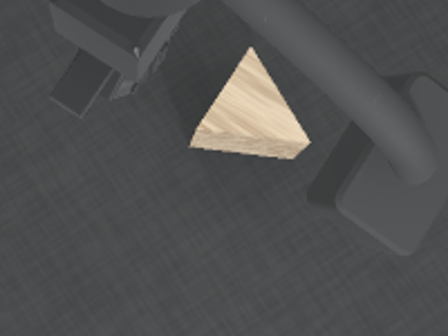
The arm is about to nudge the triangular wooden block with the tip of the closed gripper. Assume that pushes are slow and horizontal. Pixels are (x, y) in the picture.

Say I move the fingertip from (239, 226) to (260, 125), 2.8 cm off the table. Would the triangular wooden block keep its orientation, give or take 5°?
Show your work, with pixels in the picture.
In the picture, it goes mostly up.
The center of mass is at (245, 116). Projected to the push's height, it's at (248, 112).
The push's line passes right of the center of mass.
Pushing up, right of the center of mass, turns it counterclockwise.
Answer: No.
